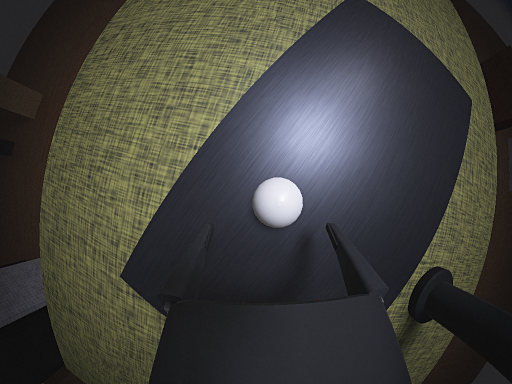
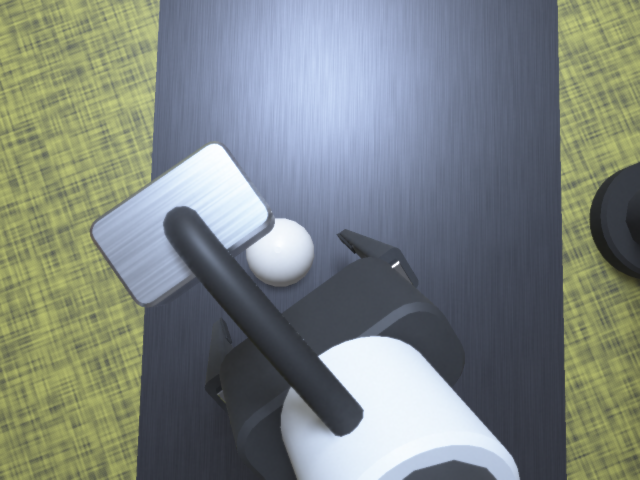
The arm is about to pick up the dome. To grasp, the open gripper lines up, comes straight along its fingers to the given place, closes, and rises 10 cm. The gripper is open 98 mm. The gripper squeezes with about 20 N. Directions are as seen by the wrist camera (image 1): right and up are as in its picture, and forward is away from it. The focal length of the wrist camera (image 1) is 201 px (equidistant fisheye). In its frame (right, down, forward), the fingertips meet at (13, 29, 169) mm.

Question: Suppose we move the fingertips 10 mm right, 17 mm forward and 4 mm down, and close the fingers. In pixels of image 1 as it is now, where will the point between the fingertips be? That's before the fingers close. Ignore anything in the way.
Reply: (279, 227)

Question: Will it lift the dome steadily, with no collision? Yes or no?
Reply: No

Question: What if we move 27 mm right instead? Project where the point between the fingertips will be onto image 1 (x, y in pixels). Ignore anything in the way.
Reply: (302, 225)

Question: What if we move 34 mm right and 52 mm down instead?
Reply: (306, 280)

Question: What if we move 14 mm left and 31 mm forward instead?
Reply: (254, 221)
